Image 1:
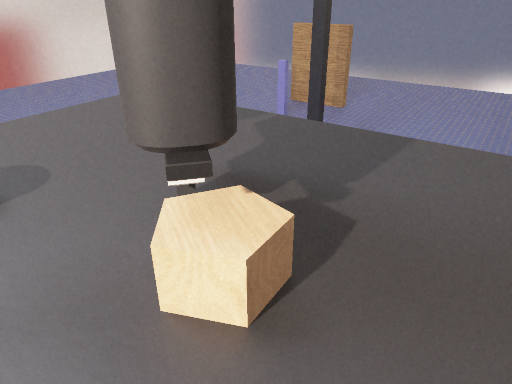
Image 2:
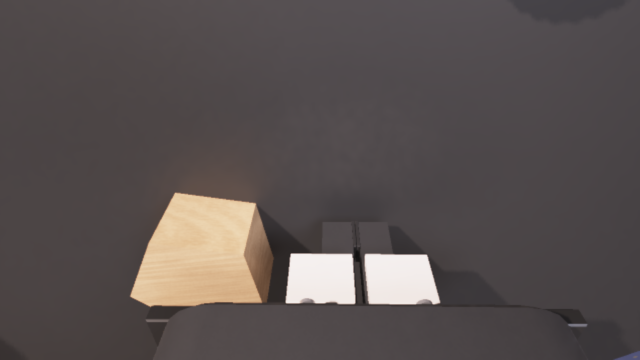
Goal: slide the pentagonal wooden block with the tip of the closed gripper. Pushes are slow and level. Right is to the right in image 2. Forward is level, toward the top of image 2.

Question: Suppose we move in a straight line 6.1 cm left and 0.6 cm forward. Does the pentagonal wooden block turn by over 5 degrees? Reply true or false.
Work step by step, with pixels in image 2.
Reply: The push goes from (354, 228) to (204, 216).
In image 2, it goes mostly left.
The center of mass is at (207, 261). Projected to the push's height, it's at (213, 244).
The push's line passes above the center of mass.
Pushing left, above the center of mass, turns it counterclockwise.
Answer: true
